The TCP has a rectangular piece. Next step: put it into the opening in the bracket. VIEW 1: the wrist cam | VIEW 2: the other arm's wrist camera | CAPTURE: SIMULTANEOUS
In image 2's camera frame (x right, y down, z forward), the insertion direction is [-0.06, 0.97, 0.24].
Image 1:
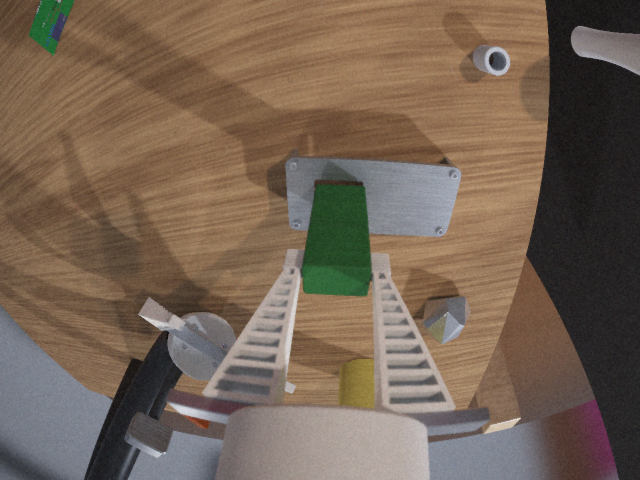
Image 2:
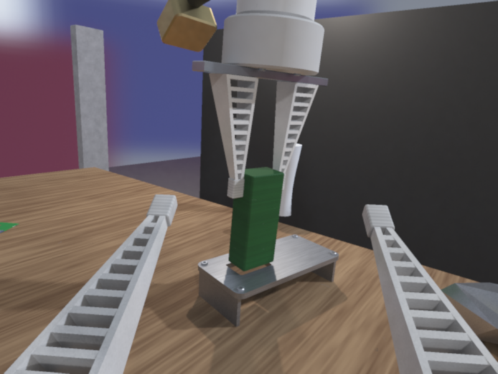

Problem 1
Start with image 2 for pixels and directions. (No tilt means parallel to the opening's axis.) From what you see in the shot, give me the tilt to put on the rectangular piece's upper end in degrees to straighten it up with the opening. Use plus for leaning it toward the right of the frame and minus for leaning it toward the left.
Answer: -2°
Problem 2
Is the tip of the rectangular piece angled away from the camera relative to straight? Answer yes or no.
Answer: yes
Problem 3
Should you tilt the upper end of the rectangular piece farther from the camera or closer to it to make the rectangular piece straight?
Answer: farther
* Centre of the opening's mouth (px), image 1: (338, 194)
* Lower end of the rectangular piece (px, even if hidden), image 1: (340, 198)
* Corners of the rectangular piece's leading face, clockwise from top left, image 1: (316, 184), (364, 186), (362, 211), (316, 209)
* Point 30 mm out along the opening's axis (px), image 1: (336, 218)
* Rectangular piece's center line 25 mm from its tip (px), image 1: (339, 219)
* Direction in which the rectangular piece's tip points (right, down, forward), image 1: [0.08, -0.65, 0.76]
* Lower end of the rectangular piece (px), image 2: (251, 261)
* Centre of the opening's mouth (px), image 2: (248, 264)
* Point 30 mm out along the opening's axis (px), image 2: (251, 230)
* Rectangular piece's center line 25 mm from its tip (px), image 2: (254, 233)
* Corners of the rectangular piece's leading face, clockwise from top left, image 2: (228, 260), (257, 251), (273, 261), (243, 271)
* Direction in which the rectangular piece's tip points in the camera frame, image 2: [-0.09, 0.96, 0.28]
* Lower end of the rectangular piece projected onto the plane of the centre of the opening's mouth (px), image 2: (250, 264)
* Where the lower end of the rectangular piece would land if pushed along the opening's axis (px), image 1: (340, 195)
